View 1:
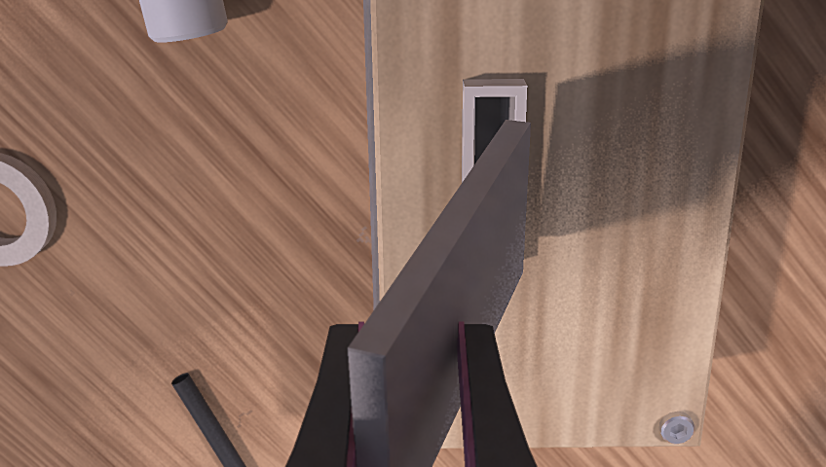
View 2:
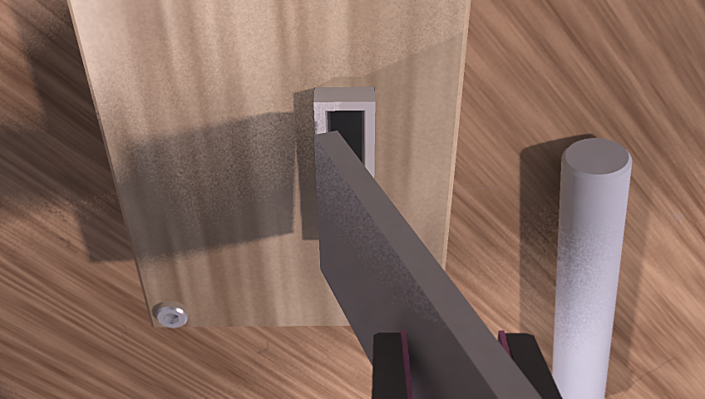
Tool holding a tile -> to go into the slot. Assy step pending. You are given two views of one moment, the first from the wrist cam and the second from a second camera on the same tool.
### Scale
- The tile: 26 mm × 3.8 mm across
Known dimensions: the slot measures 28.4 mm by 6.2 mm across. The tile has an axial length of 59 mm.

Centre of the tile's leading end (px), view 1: (515, 198)
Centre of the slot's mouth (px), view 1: (493, 183)
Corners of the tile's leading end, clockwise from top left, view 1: (506, 119), (531, 122), (523, 271), (500, 267)
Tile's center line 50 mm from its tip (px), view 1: (402, 400)
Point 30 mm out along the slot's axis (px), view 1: (512, 263)
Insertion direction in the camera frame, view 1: [0.00, -0.40, 0.92]
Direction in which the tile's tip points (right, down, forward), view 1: [0.34, -0.47, 0.81]
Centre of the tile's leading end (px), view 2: (328, 203)
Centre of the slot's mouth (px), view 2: (345, 182)
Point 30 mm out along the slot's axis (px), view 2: (345, 314)
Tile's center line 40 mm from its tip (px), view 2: (433, 370)
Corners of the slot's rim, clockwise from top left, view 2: (325, 111), (364, 111), (363, 244), (329, 244)
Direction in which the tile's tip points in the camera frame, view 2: [-0.34, -0.50, 0.80]
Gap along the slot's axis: 6 mm
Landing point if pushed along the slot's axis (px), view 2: (328, 181)
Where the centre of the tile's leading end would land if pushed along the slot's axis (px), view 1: (511, 185)
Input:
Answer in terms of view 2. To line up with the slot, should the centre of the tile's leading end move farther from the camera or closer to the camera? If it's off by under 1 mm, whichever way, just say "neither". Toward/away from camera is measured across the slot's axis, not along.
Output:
neither
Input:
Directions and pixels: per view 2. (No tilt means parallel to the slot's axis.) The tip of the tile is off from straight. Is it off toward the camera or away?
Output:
away
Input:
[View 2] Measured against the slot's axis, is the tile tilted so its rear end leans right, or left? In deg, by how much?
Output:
Right, 20 degrees
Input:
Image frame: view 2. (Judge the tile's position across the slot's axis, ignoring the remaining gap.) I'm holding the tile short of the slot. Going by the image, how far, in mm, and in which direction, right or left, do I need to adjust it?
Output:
3 mm, right
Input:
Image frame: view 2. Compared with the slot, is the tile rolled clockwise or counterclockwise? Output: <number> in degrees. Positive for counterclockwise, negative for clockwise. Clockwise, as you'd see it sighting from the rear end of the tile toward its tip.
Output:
-1
